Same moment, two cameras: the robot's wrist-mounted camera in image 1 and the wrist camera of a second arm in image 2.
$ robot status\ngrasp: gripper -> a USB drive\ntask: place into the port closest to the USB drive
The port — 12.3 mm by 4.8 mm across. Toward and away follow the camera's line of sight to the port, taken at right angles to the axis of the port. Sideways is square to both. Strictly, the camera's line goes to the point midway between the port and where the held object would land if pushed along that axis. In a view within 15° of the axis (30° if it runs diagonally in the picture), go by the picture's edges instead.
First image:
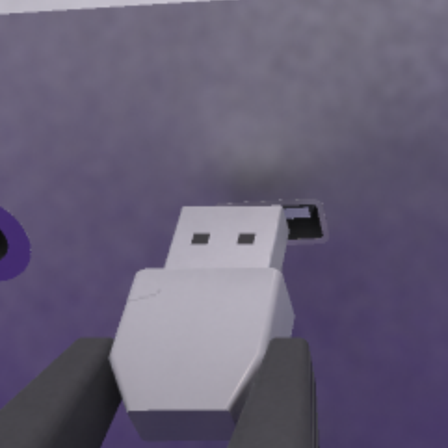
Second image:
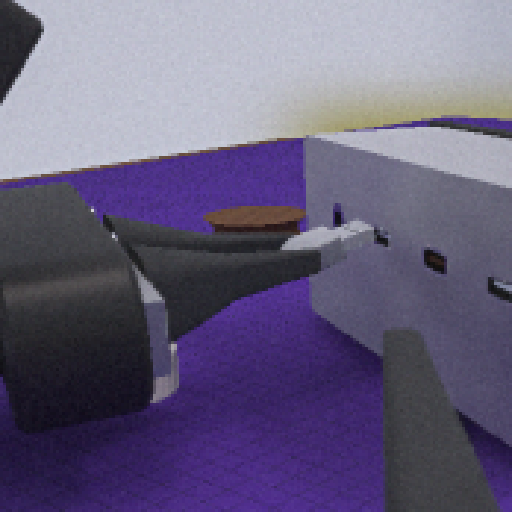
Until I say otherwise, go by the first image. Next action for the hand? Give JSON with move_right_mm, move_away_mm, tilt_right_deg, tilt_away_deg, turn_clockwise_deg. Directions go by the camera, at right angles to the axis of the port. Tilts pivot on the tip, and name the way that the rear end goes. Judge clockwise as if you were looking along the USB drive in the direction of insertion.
{"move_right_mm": 4.0, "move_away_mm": 1.2, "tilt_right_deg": -9, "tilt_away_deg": -13, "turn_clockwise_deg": -3}

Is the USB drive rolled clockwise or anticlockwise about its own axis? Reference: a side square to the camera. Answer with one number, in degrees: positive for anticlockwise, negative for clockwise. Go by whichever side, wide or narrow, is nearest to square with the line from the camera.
23

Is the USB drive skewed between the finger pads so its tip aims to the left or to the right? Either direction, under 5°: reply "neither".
neither
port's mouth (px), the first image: x=271, y=223
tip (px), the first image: x=236, y=218
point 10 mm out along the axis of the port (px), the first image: x=253, y=264
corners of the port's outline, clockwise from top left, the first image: x=218, y=209, x=316, y=203, x=323, y=237, x=228, y=243
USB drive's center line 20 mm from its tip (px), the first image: x=204, y=347
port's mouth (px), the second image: x=382, y=238
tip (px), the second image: x=366, y=228
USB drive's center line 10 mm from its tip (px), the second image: x=340, y=239
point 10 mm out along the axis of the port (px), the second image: x=354, y=241
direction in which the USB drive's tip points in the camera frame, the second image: [0.88, -0.40, 0.28]
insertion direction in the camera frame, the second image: [0.92, -0.15, 0.37]
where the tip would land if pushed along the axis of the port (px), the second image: x=378, y=227
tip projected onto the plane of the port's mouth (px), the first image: x=245, y=202

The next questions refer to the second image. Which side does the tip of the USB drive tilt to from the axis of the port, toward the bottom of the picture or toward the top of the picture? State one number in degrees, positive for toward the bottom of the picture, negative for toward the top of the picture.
-15

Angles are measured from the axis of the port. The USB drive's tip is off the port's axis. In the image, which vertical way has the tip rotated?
Up
